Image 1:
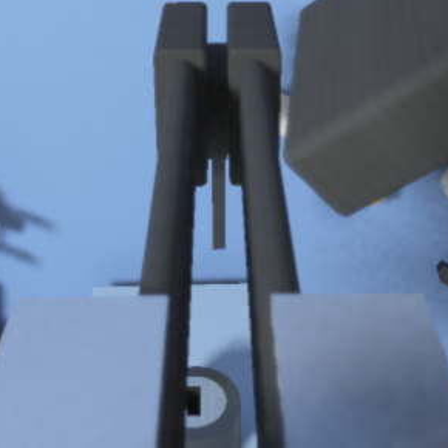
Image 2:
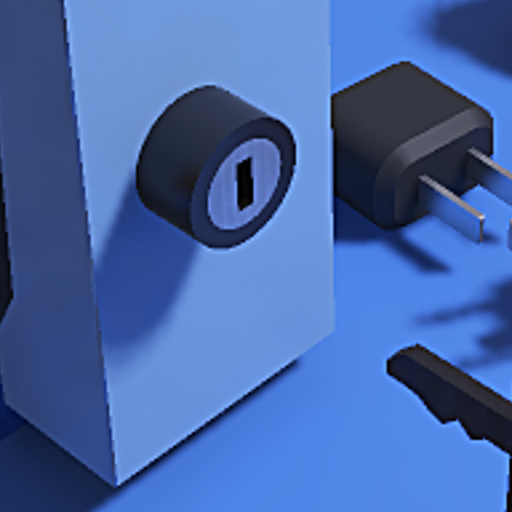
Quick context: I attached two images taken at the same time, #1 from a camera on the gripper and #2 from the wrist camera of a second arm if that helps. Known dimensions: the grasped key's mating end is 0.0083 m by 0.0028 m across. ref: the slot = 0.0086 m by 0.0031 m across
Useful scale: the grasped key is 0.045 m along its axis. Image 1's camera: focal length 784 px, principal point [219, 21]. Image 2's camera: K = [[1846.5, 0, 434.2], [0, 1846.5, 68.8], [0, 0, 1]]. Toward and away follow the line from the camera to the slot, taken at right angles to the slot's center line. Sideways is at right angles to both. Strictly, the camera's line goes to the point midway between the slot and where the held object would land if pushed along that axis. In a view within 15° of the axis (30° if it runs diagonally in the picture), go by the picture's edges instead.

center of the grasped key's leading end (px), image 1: [219, 246]
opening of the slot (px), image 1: [193, 401]
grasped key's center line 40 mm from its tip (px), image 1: [217, 77]
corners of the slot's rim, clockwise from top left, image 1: [187, 386], [200, 386], [200, 416], [186, 416]
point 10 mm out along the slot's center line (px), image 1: [193, 365]
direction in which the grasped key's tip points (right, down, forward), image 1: [0.01, 0.94, 0.33]
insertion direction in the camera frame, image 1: [0.01, 0.94, 0.33]
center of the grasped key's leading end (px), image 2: [393, 361]
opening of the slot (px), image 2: [244, 184]
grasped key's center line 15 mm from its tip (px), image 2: [479, 416]
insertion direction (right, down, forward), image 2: [-0.75, -0.38, 0.54]
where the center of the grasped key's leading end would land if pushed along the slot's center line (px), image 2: [216, 248]
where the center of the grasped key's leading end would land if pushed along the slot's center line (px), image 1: [220, 372]

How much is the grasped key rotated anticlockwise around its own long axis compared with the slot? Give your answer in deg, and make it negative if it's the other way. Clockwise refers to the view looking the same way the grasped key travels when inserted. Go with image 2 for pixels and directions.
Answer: -1
